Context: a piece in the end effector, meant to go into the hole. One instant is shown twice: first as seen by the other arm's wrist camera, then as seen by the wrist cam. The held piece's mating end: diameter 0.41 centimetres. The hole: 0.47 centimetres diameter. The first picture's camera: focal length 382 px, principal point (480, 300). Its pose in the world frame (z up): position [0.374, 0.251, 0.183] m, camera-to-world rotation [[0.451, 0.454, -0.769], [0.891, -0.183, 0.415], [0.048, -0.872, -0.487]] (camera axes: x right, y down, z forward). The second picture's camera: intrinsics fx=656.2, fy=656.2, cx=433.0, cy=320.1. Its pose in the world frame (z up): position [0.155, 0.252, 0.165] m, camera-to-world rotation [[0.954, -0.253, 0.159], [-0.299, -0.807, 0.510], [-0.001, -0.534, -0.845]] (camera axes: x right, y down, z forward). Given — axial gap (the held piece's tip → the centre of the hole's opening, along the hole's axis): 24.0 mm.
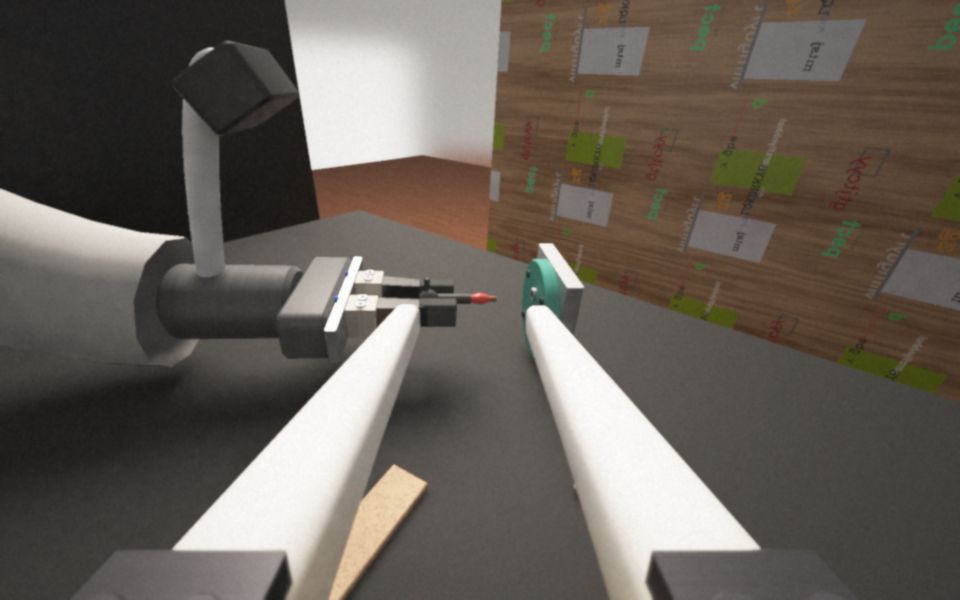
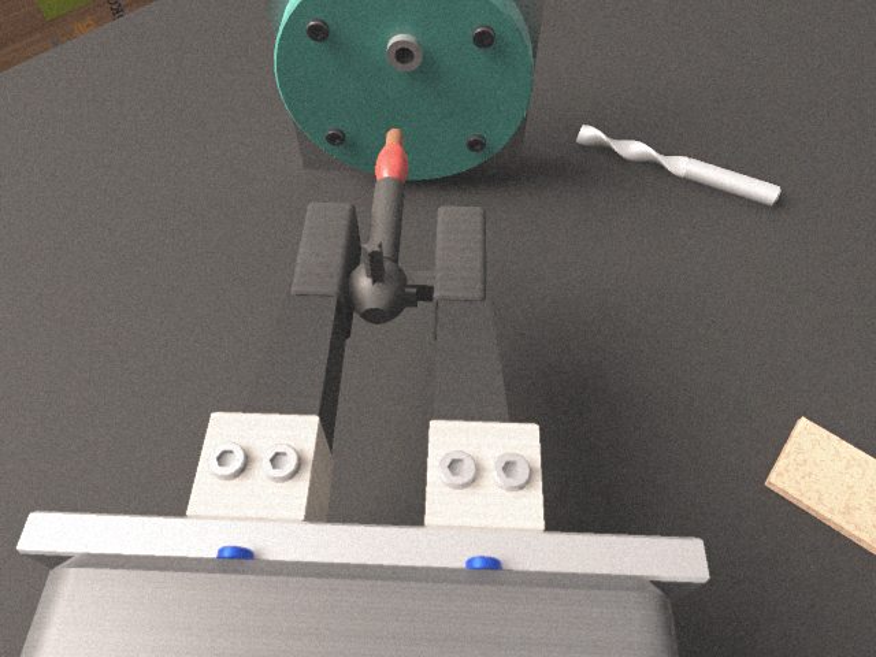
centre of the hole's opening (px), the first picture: (531, 294)
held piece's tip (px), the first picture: (496, 299)
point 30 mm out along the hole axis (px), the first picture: (487, 294)
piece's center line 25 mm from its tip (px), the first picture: (459, 298)
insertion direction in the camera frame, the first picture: [0.99, -0.01, 0.11]
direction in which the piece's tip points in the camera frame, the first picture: [0.99, 0.00, 0.14]
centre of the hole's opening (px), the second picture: (404, 56)
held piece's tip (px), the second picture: (395, 134)
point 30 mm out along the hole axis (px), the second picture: (392, 140)
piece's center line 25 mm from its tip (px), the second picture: (387, 214)
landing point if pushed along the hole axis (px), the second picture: (404, 68)
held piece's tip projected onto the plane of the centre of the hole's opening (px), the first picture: (531, 298)
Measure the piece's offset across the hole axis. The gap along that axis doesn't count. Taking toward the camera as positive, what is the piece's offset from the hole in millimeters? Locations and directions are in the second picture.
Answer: -3.4 mm
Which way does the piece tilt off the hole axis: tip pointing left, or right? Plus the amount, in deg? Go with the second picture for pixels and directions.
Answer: left, 1 degree
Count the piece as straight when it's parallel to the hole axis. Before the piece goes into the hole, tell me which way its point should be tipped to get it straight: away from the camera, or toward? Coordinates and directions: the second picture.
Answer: Toward
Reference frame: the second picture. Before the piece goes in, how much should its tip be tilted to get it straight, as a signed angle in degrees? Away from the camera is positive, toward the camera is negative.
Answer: -2°
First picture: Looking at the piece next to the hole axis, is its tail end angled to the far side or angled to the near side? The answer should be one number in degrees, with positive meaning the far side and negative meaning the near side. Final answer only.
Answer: -2
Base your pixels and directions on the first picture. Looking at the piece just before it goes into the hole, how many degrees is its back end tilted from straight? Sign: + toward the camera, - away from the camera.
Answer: +2°
